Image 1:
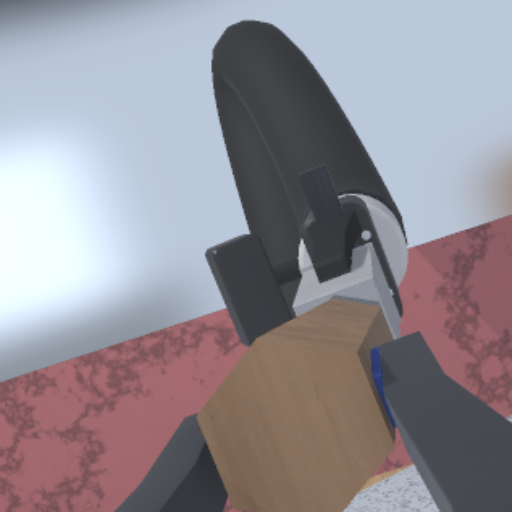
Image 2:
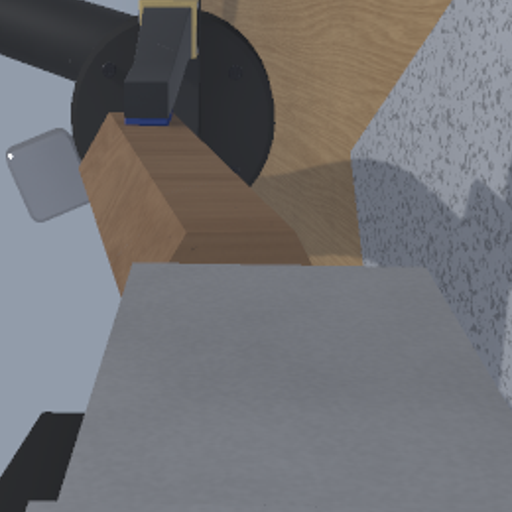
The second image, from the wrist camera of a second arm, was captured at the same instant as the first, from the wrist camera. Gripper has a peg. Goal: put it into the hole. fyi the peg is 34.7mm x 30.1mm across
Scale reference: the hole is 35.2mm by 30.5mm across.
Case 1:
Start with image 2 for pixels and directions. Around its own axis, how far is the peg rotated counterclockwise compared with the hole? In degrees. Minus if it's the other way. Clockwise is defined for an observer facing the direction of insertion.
1
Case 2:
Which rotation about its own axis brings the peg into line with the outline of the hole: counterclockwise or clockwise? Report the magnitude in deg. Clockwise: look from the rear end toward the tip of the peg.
1° clockwise
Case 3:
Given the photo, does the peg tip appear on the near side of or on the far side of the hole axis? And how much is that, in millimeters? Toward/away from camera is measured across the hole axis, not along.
1.6 mm to the far side
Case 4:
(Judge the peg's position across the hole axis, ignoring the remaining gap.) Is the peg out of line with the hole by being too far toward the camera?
No
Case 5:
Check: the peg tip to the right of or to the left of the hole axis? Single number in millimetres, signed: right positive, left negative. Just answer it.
-5.0
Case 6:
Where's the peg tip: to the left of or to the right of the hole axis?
Left
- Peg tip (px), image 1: (349, 345)
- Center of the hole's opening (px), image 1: (350, 335)
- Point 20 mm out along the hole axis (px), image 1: (349, 351)
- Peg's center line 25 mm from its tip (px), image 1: (344, 354)
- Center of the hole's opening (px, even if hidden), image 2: (274, 381)
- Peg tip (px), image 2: (237, 323)
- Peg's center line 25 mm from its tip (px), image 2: (209, 278)
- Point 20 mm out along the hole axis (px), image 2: (269, 331)
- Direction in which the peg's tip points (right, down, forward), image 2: [0.18, 0.41, -0.89]
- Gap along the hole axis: 28.9 mm
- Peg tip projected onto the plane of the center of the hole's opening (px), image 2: (237, 394)
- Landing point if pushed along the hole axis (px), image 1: (350, 322)
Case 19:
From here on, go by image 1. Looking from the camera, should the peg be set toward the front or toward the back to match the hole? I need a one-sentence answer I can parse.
It should be set toward the back.
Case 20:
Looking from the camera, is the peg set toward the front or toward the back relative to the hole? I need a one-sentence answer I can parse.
It is set toward the front.
